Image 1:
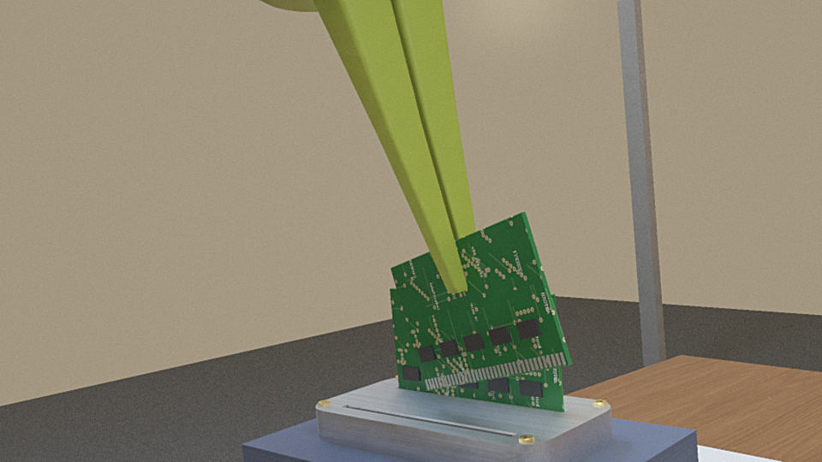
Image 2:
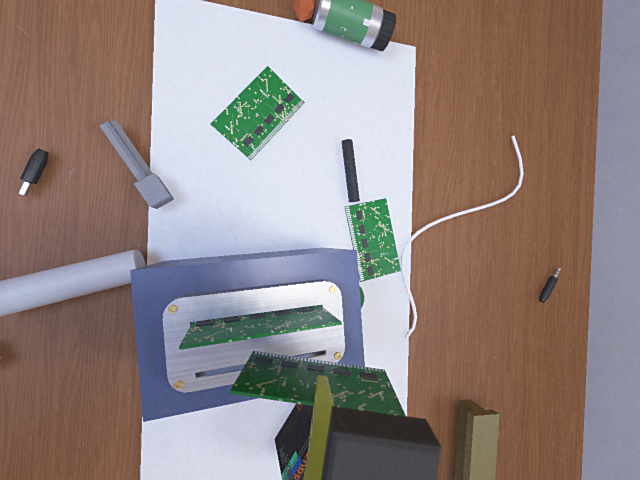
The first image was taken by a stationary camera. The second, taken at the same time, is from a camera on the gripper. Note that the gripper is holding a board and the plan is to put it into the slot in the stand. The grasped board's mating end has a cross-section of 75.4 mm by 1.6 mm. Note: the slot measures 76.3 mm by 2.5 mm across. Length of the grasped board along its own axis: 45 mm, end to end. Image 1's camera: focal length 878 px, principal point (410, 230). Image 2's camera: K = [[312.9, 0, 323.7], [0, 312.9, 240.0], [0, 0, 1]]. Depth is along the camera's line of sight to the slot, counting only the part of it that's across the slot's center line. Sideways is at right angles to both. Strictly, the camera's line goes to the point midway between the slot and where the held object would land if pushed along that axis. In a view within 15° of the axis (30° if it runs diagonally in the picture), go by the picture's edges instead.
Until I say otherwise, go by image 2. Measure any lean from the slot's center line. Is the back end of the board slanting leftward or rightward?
It slants leftward.
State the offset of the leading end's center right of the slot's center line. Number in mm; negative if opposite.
28.9
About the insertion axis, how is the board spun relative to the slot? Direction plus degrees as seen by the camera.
CW 12°
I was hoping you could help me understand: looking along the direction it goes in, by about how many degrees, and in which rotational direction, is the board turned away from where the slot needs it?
12° clockwise
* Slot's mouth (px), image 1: (422, 419)
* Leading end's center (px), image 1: (491, 379)
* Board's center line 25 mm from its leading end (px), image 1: (468, 303)
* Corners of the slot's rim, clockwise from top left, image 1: (345, 407), (349, 405), (513, 433), (508, 435)
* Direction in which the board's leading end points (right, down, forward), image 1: [0.28, 0.95, -0.11]
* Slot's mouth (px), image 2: (263, 363)
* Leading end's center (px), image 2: (318, 361)
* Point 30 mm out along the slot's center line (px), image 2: (268, 386)
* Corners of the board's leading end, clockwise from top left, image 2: (256, 350), (381, 368), (381, 371), (255, 353)
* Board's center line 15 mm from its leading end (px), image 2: (318, 373)
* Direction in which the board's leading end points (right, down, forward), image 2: [-0.01, -0.02, 1.00]
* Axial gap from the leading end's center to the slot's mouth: 16.2 mm
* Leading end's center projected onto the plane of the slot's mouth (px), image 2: (312, 351)
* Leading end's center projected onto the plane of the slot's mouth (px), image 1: (495, 429)
